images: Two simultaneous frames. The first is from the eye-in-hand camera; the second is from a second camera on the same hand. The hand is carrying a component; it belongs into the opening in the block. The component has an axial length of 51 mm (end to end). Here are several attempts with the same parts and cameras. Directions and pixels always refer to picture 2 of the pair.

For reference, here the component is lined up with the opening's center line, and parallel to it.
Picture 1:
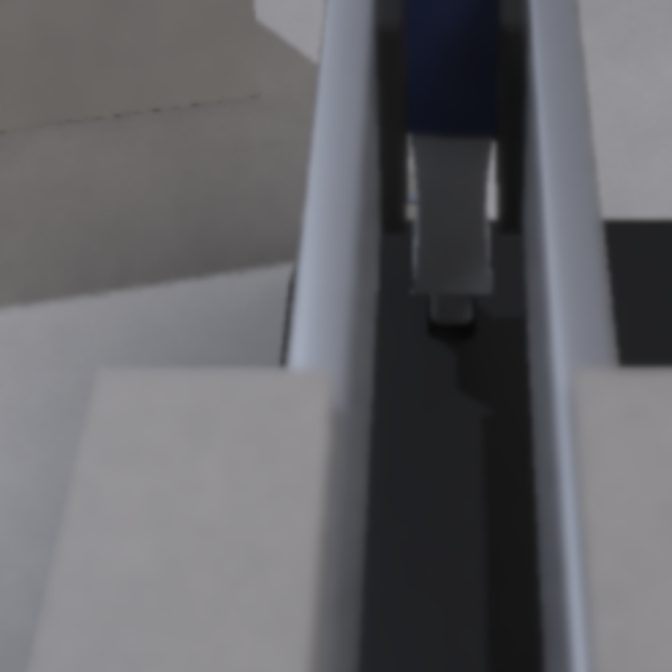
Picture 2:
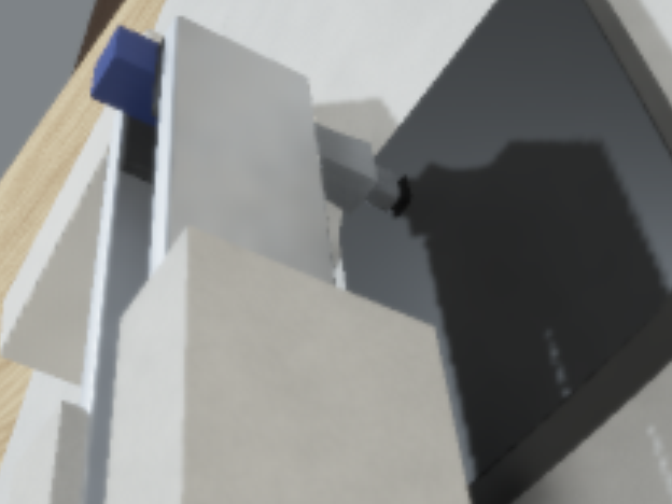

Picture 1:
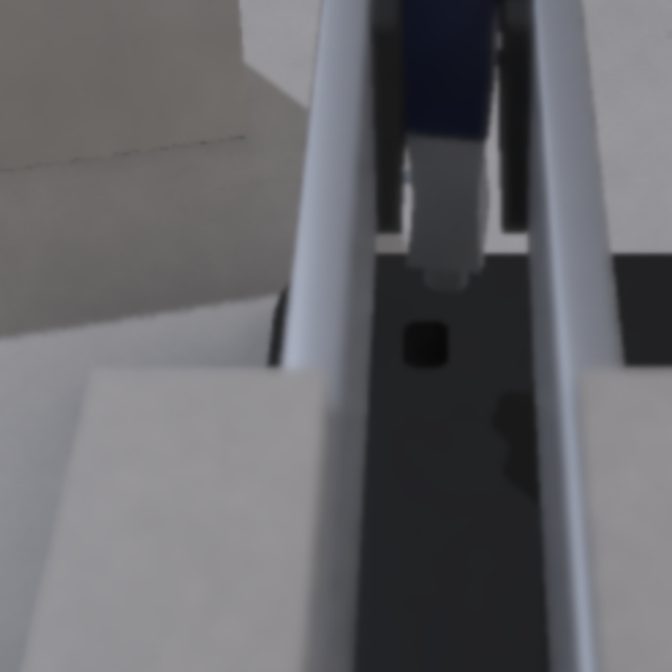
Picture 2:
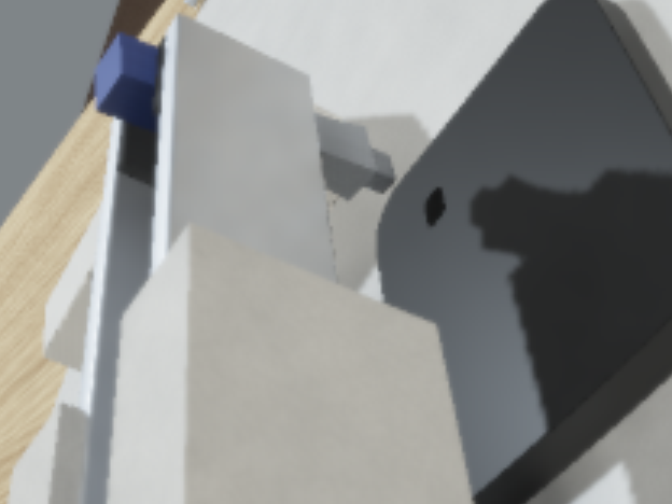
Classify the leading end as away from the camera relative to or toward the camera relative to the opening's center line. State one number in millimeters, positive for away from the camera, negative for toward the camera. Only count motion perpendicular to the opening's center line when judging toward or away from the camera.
-2.5
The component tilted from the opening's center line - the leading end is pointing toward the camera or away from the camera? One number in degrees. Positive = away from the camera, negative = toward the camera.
9
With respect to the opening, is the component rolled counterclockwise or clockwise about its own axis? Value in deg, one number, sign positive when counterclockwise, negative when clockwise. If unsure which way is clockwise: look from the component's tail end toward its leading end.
-6
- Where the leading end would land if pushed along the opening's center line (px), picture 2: [444, 202]

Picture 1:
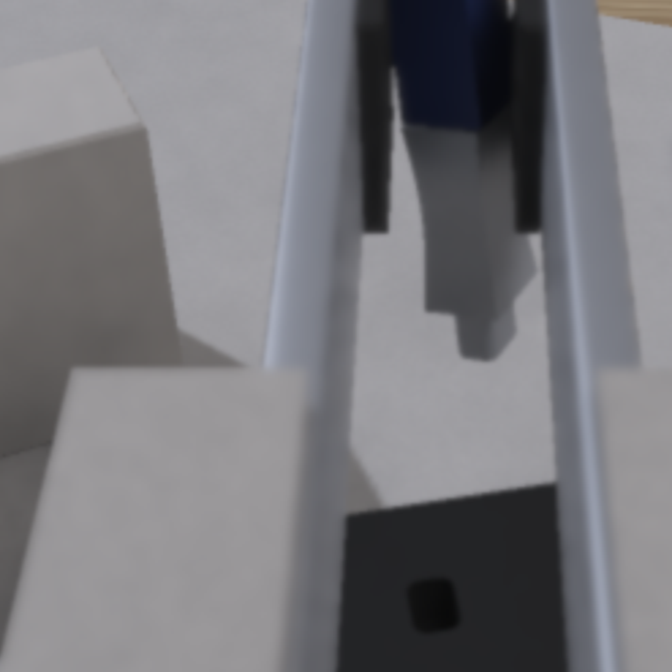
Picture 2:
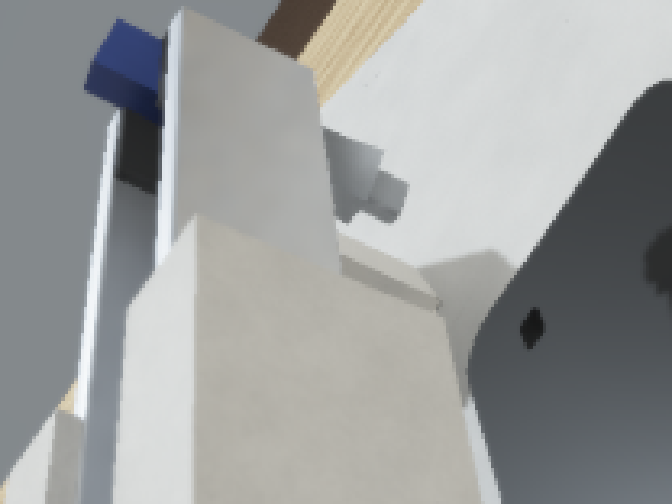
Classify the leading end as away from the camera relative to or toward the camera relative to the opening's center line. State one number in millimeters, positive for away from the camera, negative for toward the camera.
0.6
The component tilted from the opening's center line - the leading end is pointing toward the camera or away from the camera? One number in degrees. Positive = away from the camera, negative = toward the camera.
-9
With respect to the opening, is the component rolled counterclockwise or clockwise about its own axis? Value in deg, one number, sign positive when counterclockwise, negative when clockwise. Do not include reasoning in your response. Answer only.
-34
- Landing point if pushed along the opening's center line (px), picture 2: [553, 278]

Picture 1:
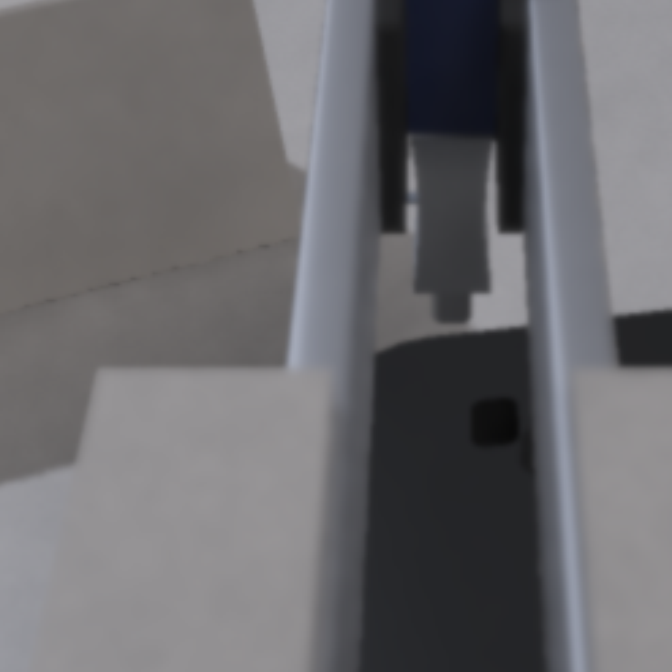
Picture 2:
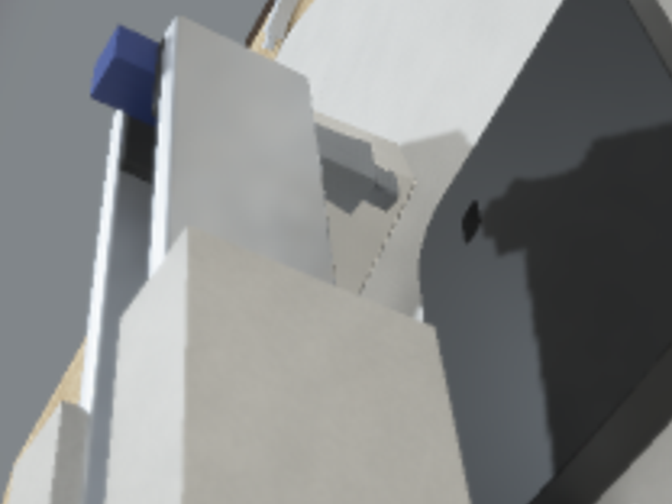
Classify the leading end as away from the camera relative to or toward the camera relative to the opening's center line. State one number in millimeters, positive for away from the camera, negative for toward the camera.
5.2
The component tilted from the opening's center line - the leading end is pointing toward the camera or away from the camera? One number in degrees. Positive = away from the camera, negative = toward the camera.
9
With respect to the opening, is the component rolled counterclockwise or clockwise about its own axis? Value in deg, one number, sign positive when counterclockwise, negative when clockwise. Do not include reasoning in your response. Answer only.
-1
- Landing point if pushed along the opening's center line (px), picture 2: [459, 218]

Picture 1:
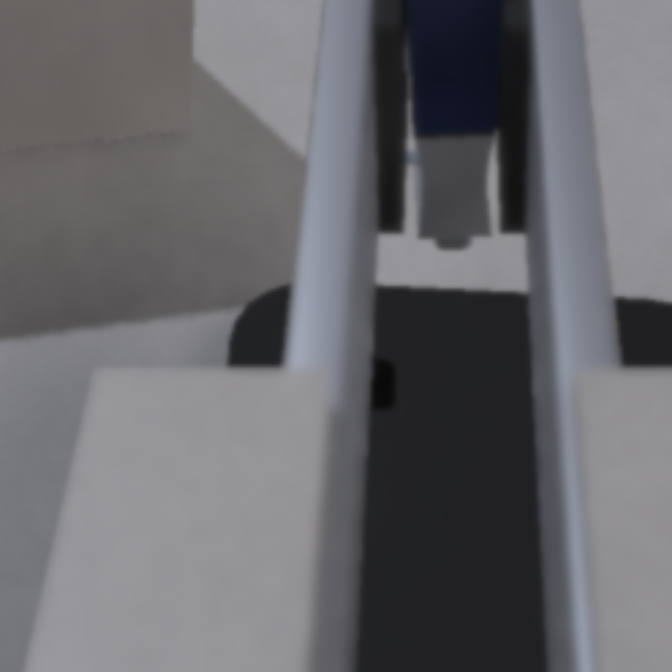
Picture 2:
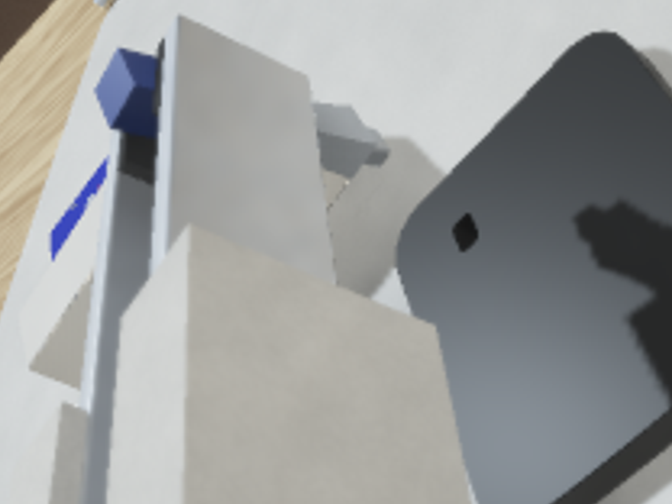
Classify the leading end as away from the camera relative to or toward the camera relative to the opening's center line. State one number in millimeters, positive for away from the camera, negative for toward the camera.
-2.3
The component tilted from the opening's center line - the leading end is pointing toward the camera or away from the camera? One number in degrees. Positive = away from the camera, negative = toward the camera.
9
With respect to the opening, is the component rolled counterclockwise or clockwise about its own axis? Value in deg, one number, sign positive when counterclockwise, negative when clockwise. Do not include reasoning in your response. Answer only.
1
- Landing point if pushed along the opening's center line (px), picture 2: [486, 211]
